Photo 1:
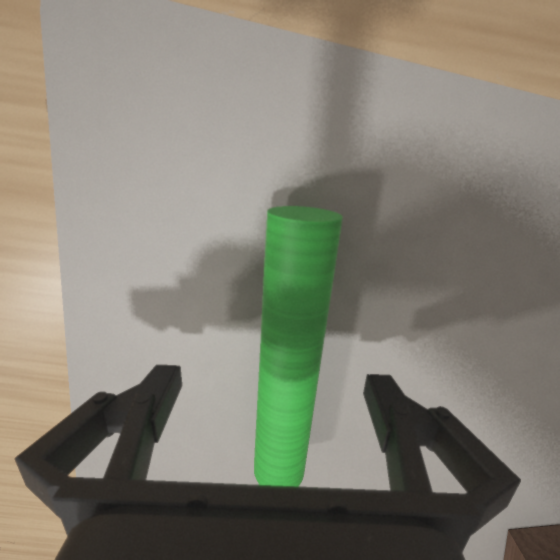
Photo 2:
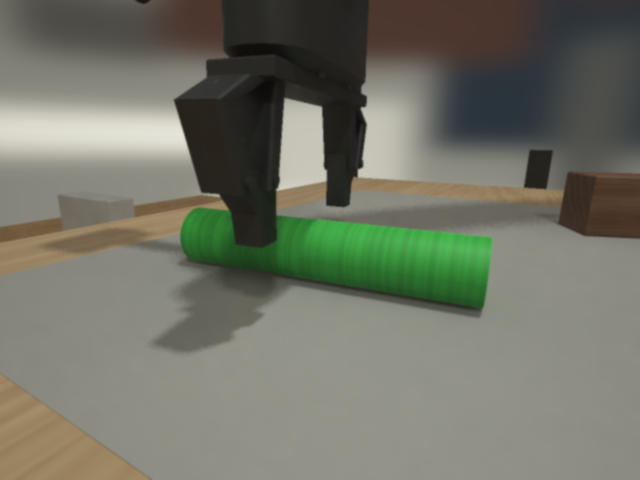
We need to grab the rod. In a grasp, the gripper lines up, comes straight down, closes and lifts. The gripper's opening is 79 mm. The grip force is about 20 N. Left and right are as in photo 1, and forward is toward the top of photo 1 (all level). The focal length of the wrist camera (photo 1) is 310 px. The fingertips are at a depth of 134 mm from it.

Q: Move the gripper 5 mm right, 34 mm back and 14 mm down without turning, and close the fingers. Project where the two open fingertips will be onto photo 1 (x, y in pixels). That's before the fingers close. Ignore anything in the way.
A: (207, 409) and (360, 416)

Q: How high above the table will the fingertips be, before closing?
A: 17 mm

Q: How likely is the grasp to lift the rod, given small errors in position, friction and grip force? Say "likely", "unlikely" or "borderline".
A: likely

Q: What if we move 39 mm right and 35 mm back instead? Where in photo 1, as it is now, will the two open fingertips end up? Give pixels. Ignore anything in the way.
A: (273, 434) and (439, 441)

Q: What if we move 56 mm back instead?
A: (195, 464) and (352, 471)
